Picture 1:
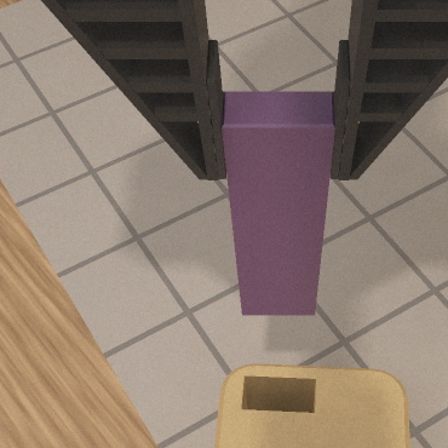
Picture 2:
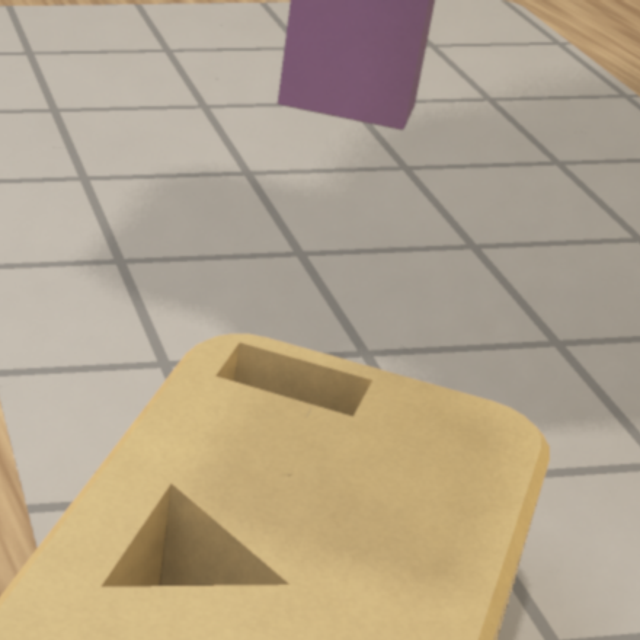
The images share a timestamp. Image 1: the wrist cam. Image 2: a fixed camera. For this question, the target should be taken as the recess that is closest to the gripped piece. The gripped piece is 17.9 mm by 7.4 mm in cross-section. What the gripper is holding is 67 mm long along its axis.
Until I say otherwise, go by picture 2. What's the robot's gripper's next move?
Swing the gripped piece's rear end 6 degrees further from the camera, pivoting on its bottom. Turn it 3 degrees clockwise, as seen from its rear end. Shift the gripped piece 4 mm nearer to the camera. Then guide it straight in.

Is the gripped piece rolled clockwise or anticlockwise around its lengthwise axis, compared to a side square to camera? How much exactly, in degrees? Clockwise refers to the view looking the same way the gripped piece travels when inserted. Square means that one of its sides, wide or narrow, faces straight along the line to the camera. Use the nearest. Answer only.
9 degrees clockwise
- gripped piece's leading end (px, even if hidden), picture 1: (278, 302)
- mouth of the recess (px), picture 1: (279, 394)
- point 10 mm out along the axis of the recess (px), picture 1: (278, 378)
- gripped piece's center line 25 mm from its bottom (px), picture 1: (278, 248)
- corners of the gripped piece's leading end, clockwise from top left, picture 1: (244, 291), (312, 291), (313, 314), (243, 314)
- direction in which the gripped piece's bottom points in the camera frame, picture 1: [0.00, 0.38, 0.92]
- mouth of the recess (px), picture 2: (294, 378)
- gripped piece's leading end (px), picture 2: (345, 107)
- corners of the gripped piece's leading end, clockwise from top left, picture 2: (292, 85), (410, 109), (401, 130), (280, 105)
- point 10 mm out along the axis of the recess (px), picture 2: (303, 323)
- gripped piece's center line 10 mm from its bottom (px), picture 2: (356, 42)
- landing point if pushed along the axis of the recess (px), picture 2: (301, 365)
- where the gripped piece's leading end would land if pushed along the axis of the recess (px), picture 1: (279, 382)

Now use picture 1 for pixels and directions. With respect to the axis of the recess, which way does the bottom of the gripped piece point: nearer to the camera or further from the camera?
further

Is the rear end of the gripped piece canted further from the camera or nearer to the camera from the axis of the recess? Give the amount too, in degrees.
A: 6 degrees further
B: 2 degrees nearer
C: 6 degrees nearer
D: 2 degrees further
C

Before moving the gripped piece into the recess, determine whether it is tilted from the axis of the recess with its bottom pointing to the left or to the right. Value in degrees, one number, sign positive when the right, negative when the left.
0
